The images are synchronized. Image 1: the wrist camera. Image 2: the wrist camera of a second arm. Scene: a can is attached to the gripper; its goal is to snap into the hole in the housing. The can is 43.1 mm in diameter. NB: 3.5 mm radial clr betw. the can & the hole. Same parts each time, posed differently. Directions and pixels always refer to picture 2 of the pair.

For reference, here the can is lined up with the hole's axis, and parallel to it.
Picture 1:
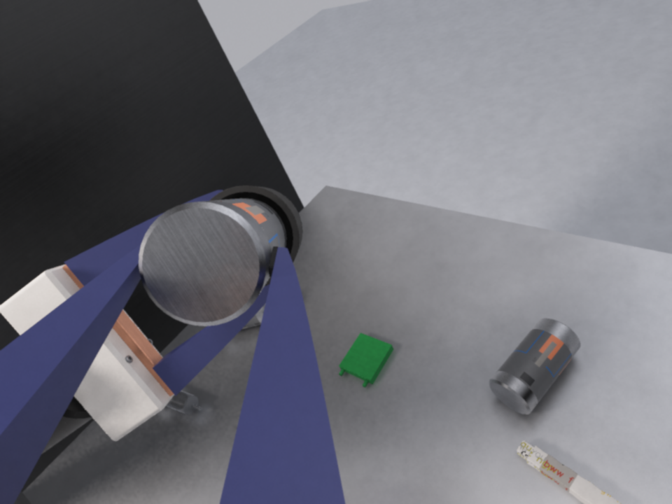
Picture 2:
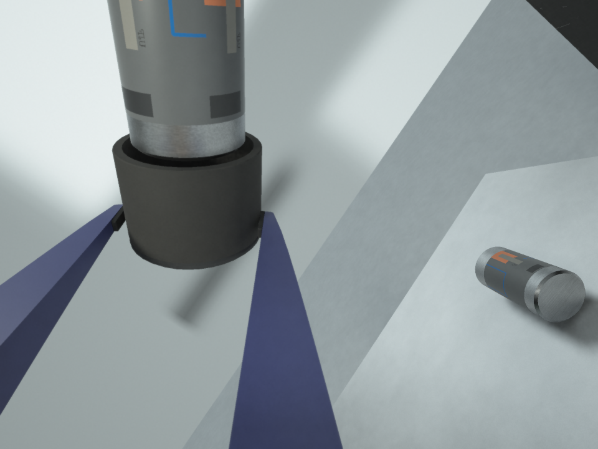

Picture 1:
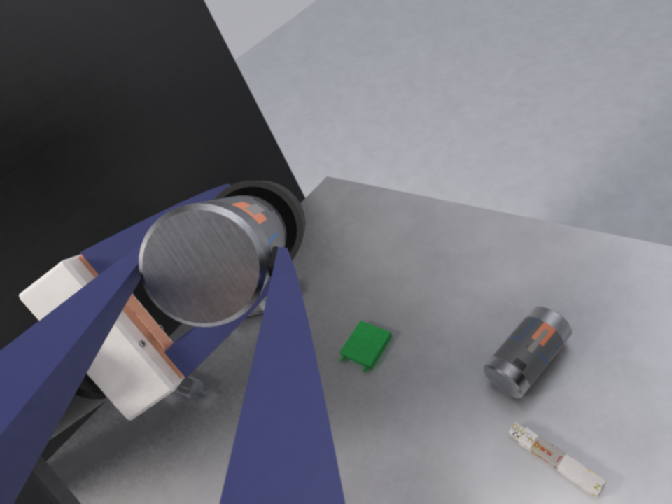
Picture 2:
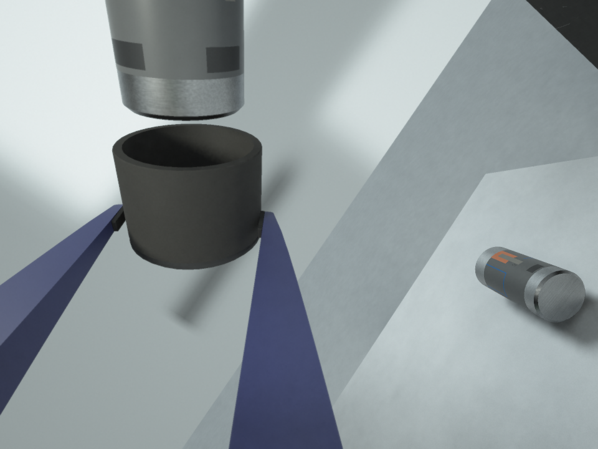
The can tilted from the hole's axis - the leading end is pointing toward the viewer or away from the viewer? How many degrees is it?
0 deg

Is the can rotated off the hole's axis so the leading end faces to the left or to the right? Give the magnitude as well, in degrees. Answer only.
0 deg

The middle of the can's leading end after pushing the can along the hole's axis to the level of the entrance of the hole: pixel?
[189, 144]

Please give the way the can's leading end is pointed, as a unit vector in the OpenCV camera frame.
[-0.07, 0.86, 0.51]

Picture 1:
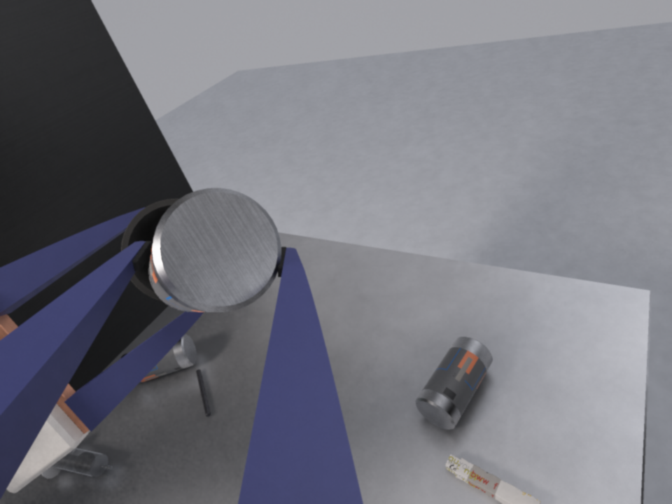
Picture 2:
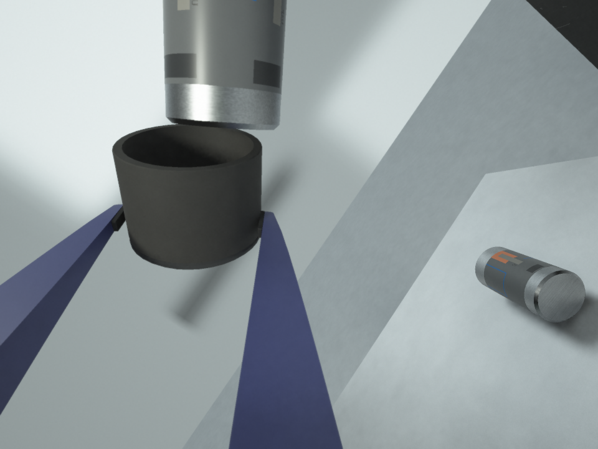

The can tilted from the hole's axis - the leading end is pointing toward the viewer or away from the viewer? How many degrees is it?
14 deg toward

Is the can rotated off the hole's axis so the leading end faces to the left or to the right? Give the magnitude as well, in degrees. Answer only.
4 deg left

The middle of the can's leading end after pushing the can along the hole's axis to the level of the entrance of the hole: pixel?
[224, 144]

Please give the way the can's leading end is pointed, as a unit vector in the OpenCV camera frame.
[-0.07, 0.96, 0.28]

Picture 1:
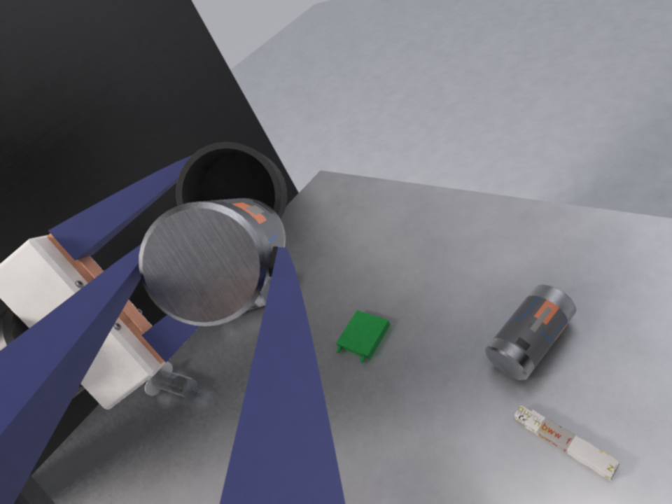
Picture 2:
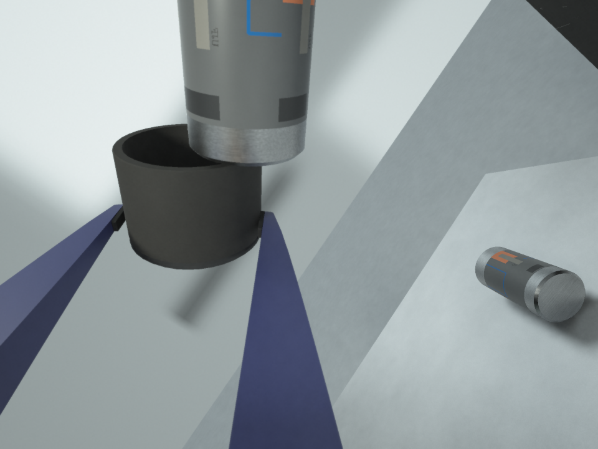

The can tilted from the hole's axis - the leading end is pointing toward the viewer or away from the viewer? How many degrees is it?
1 deg toward

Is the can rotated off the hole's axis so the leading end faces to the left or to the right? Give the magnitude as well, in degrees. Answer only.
0 deg

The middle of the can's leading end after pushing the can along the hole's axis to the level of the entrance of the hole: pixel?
[248, 152]

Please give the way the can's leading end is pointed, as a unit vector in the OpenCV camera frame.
[-0.07, 0.86, 0.50]

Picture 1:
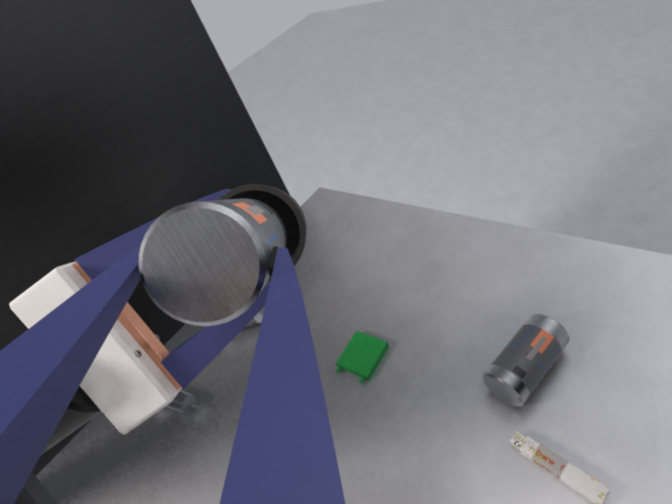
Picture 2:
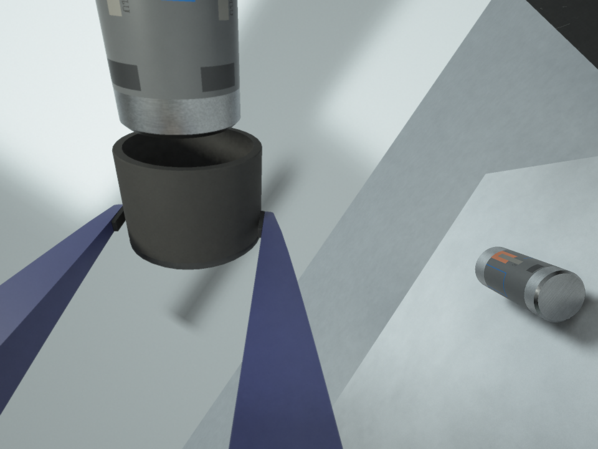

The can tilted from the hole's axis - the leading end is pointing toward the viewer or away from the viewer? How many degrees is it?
1 deg away

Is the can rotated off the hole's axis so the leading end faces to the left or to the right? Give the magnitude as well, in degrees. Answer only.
1 deg right

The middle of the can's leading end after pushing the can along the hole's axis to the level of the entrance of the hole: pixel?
[185, 146]

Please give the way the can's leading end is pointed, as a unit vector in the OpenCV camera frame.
[-0.06, 0.85, 0.53]
